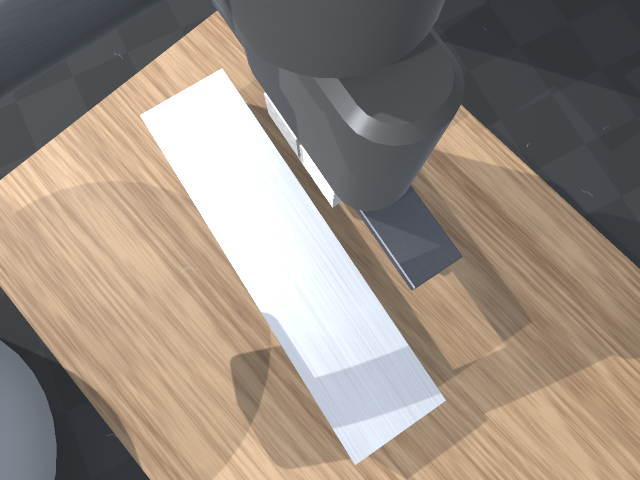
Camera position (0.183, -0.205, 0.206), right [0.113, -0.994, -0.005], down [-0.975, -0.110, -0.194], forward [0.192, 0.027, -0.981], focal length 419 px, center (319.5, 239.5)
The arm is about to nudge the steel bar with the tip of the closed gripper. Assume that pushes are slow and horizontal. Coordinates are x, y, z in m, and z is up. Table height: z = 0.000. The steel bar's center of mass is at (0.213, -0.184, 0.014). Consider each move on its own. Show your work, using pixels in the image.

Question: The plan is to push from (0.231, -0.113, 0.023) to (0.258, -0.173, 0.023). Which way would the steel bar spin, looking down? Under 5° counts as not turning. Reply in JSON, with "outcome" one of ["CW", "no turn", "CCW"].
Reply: Center of mass: (285, 253)
Path: (133, 194) to (272, 152)
Looking along the push, its line passes 0.046 m left of the center of mass.
Pushing on the left turns it clockwise.
Answer: {"outcome": "CW"}

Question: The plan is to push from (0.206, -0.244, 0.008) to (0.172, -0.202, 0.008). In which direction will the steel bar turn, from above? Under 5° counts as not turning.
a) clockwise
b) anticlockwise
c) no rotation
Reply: Center of mass: (285, 253)
Path: (408, 284) to (312, 347)
Looking along the push, its line passes 0.043 m left of the center of mass.
Pushing on the left turns it clockwise.
Answer: a
